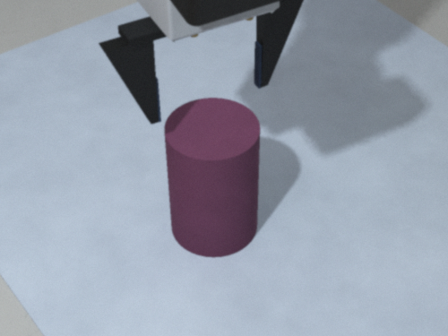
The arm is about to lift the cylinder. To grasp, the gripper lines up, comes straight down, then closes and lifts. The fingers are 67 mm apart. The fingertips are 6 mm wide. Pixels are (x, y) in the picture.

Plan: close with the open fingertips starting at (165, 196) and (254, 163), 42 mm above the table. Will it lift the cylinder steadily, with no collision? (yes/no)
yes
